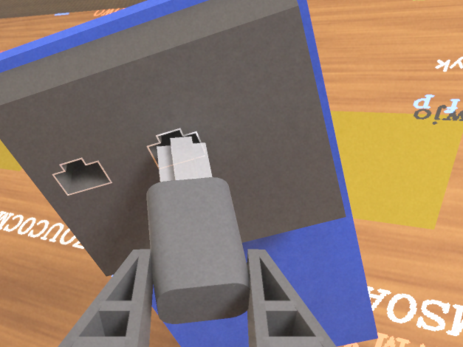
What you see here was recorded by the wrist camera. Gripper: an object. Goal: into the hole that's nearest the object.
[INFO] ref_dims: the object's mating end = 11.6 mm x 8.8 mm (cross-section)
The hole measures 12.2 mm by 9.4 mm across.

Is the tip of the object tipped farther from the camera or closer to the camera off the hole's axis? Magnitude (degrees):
1° closer
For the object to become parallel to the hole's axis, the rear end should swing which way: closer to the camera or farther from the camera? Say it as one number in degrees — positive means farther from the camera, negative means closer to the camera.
-1
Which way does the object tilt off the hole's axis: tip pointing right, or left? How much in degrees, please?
6° left
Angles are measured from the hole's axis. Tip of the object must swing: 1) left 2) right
2
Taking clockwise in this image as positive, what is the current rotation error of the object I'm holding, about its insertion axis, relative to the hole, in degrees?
+19°
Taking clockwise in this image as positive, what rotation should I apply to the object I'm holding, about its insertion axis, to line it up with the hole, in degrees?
-19°
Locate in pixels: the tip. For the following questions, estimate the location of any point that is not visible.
(181,154)
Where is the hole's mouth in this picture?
(177,150)
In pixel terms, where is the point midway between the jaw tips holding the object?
(199,263)
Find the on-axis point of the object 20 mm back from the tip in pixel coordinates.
(190,213)
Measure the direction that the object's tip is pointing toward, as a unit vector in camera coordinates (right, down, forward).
[-0.13, -0.71, 0.69]
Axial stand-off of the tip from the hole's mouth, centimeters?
0.2 cm
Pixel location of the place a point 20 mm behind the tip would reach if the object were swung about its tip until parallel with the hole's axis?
(181,213)
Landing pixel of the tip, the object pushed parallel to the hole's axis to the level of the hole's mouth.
(181,150)
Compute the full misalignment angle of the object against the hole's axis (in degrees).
6
